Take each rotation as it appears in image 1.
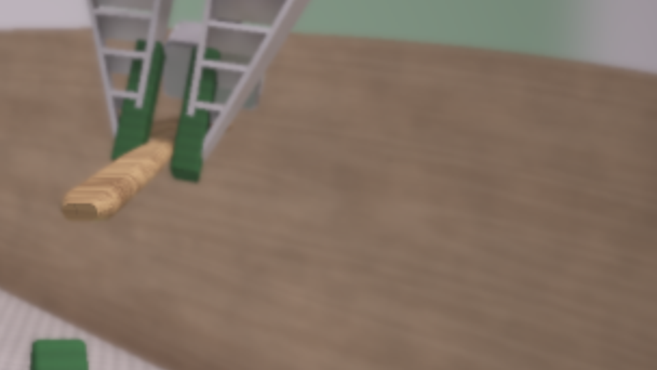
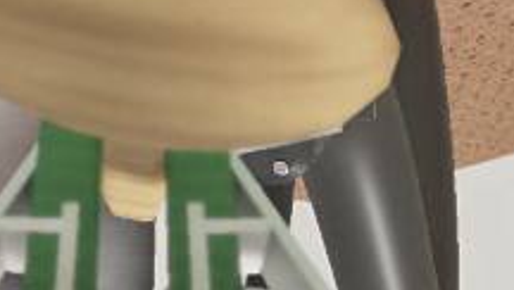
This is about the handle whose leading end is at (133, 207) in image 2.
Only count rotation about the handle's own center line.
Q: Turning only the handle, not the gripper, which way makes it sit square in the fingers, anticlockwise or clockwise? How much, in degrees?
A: Clockwise, 11 degrees

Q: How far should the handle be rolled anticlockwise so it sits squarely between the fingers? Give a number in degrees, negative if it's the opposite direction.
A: -11

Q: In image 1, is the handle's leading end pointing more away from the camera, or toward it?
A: Toward
